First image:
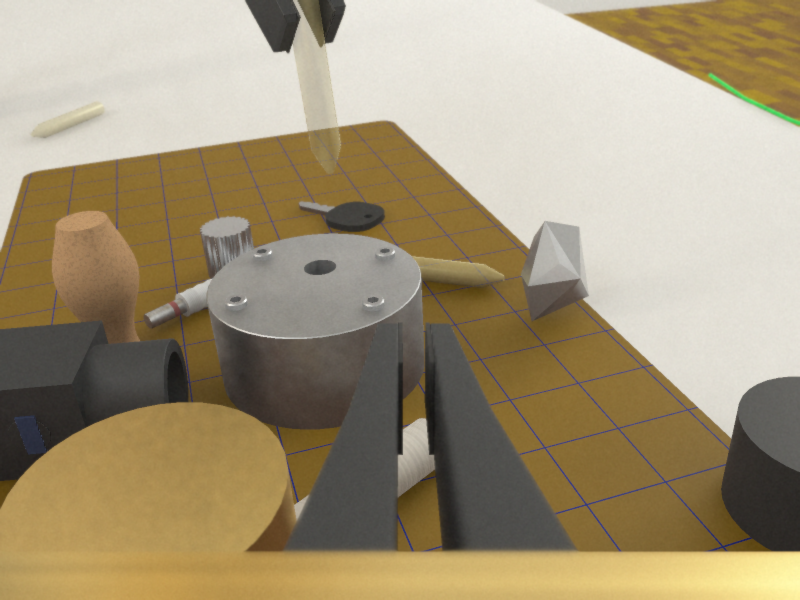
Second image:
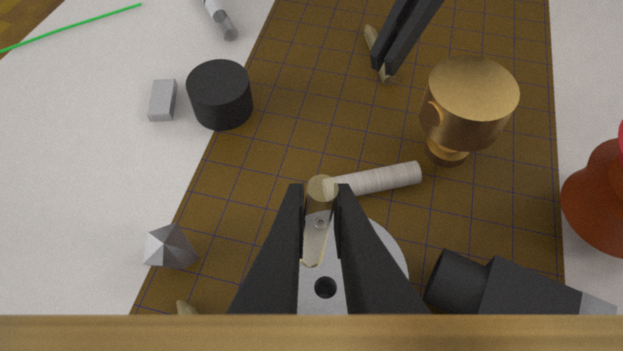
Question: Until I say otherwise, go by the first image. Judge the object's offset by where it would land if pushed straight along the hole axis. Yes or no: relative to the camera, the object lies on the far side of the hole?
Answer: Yes
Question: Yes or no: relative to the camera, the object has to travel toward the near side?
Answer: Yes
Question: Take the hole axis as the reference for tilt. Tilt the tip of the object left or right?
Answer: Left
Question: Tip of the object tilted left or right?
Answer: Right
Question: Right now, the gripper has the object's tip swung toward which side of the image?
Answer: Right
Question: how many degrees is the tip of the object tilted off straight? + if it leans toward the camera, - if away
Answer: -2°
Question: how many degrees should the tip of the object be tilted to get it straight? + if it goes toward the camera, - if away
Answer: +2°
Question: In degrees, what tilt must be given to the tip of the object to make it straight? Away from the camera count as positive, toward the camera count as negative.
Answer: -2°
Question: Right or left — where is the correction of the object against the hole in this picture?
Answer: Left
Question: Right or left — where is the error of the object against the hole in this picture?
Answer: Right
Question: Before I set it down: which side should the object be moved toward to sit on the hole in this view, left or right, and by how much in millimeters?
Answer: Left, 7 millimeters
